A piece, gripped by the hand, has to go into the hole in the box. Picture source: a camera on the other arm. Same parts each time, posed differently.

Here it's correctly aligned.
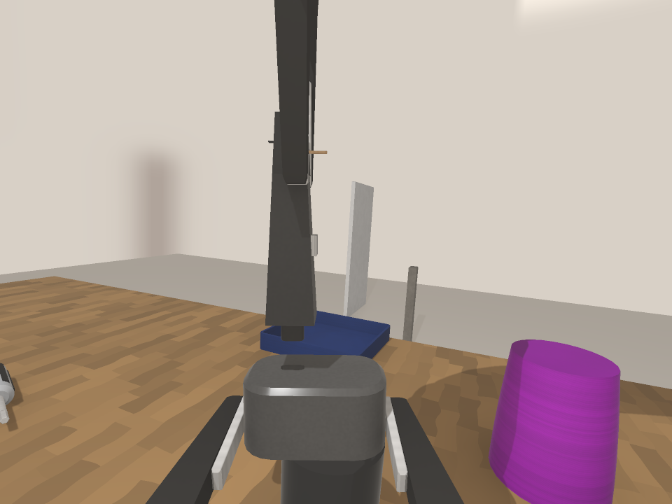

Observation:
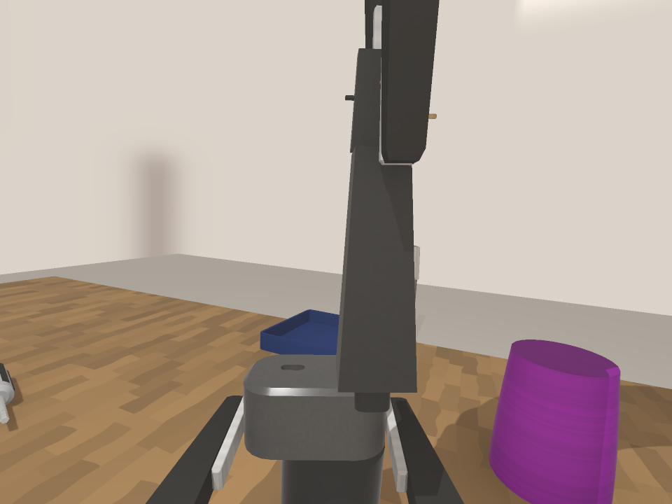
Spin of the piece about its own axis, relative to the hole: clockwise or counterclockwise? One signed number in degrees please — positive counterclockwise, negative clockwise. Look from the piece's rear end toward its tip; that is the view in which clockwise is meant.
+2.0
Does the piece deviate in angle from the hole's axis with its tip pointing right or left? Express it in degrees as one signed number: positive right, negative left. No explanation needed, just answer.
-0.7
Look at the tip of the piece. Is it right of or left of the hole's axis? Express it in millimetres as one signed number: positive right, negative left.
+15
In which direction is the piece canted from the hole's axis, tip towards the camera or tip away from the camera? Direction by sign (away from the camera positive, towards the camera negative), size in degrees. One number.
-1.7
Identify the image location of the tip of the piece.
(371, 407)
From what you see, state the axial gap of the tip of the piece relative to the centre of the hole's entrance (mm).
8

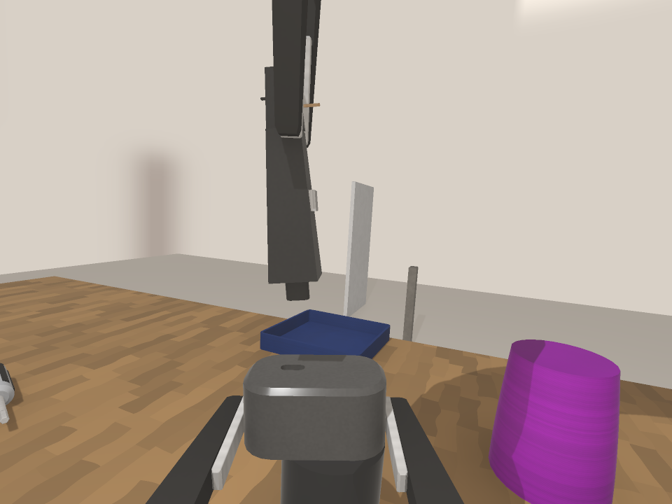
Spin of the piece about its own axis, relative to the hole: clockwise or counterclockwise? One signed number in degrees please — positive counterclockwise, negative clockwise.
-3.0
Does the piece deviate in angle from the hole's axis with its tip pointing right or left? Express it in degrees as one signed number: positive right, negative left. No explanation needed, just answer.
+3.8
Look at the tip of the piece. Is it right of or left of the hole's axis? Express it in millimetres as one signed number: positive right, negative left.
+1
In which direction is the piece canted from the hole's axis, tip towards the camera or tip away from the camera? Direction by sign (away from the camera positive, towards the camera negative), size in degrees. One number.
-1.1
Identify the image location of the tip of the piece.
(298, 299)
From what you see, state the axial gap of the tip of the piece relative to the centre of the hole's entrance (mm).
17

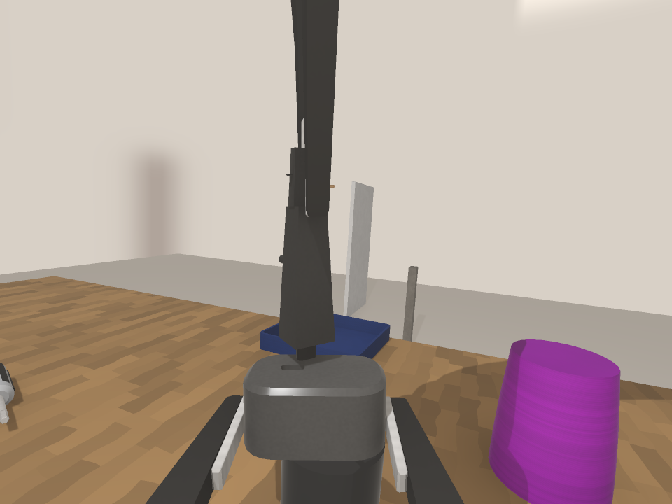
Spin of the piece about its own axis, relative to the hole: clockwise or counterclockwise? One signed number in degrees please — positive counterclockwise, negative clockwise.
+32.4
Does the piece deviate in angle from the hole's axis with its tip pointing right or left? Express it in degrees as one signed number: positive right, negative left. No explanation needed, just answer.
0.0
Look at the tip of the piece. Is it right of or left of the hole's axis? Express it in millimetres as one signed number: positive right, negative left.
+3
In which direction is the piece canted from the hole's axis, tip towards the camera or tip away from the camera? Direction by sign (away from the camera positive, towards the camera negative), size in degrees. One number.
0.0
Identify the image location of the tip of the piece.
(306, 357)
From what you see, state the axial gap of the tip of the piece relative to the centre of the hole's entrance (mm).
0

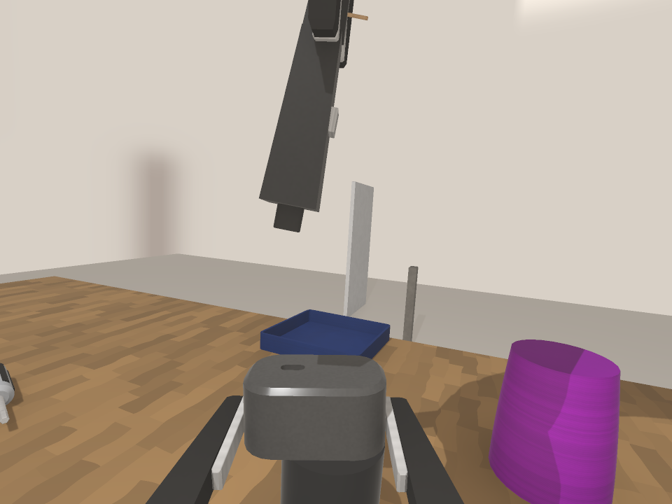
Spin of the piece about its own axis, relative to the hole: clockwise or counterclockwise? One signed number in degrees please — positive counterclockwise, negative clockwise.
-0.8
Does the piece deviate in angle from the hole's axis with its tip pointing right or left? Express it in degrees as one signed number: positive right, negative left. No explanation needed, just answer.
-11.0
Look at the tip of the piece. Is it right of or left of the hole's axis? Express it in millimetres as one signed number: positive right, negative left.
-1
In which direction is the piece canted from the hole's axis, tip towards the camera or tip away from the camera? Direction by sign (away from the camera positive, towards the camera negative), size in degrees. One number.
-1.6
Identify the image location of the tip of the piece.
(286, 230)
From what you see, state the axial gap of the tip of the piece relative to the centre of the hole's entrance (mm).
34

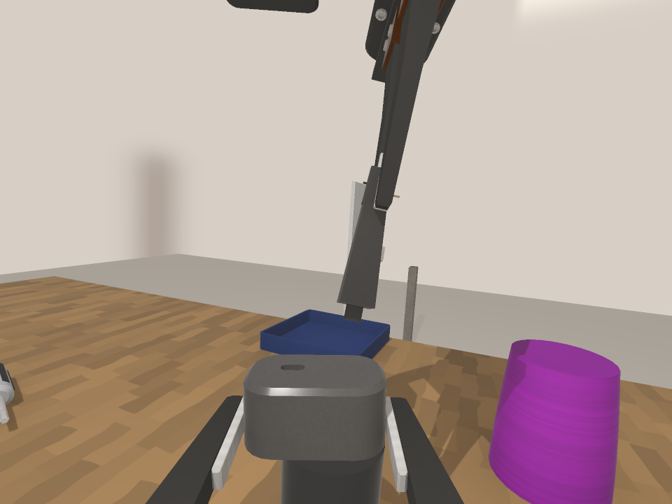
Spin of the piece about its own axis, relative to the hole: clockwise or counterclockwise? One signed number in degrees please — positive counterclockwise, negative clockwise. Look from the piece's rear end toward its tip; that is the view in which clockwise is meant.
+3.6
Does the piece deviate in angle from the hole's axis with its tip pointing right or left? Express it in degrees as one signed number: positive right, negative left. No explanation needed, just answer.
-11.4
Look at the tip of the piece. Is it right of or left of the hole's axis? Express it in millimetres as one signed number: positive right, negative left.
+16
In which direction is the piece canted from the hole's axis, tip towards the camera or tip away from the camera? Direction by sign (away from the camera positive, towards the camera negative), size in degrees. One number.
-17.9
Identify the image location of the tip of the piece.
(352, 321)
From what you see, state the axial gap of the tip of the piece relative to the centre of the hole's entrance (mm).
3

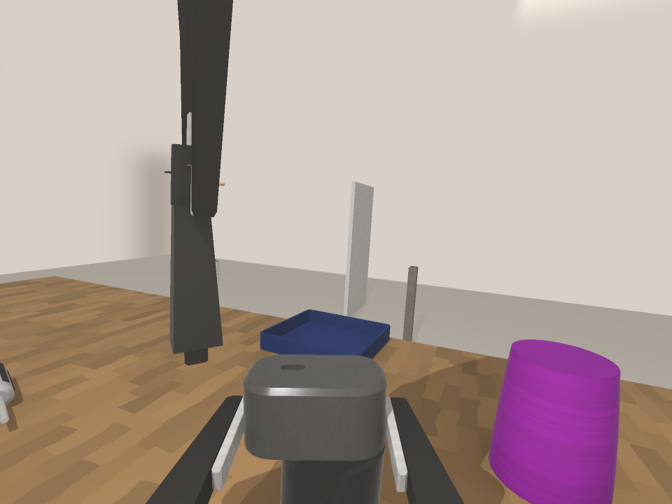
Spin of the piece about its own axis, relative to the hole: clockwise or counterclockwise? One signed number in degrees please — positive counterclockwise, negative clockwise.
+29.7
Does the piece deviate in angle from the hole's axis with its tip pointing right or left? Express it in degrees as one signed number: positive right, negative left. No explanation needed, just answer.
0.0
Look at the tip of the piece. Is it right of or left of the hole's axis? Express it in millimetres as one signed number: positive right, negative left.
-23
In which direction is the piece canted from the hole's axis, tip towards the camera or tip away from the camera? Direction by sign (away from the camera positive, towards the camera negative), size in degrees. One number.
0.0
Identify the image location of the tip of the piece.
(196, 362)
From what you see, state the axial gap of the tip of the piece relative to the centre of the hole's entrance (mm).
0

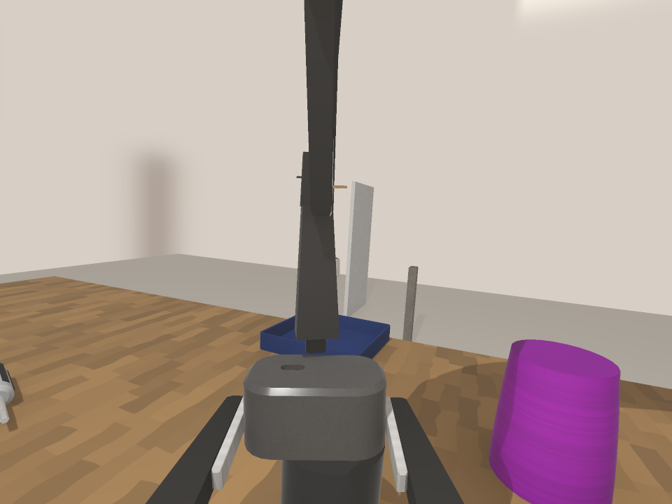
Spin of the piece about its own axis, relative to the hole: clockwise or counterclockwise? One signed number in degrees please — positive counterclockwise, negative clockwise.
+9.6
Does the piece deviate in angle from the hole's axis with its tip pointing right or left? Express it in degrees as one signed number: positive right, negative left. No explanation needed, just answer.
-0.1
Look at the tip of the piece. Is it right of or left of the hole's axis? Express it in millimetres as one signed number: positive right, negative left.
+6
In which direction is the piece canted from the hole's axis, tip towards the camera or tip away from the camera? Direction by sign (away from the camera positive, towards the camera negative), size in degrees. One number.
-2.0
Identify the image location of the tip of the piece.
(316, 351)
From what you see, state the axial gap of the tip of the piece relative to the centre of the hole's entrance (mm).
0
